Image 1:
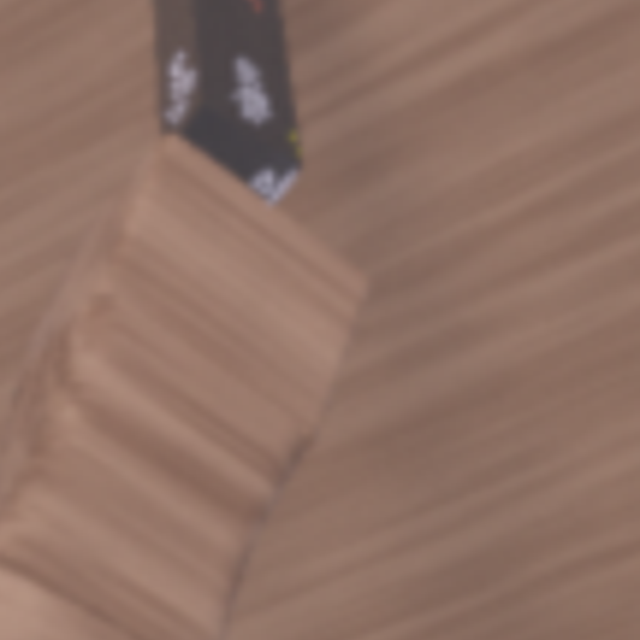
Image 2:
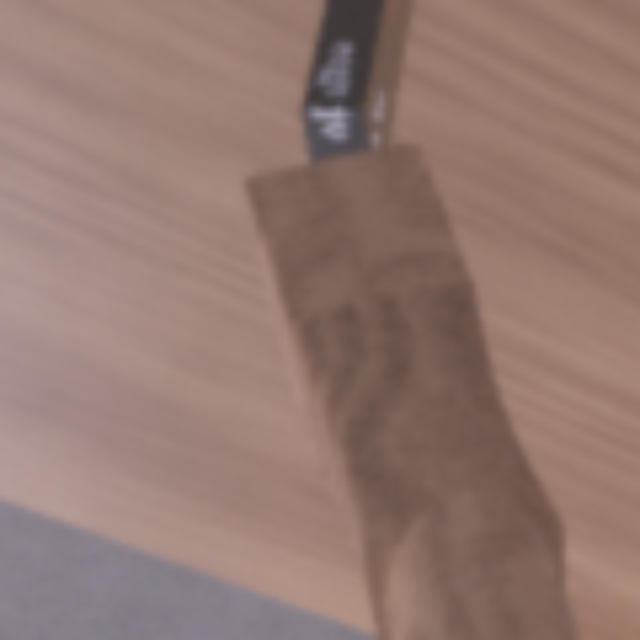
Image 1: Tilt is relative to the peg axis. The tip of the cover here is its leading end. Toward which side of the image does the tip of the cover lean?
Right
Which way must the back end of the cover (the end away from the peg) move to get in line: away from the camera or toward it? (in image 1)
Toward it
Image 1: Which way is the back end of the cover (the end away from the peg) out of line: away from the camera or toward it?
Away from the camera
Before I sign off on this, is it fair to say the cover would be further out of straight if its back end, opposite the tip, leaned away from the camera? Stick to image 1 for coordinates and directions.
Yes
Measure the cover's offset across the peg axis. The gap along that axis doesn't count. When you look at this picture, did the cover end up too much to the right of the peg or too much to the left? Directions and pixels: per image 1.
left
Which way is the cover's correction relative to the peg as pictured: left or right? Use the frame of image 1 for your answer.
Right
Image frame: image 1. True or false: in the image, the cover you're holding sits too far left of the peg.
True
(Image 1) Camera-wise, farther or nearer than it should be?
Farther
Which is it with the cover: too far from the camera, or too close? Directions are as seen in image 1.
Too far from the camera, 1 mm.
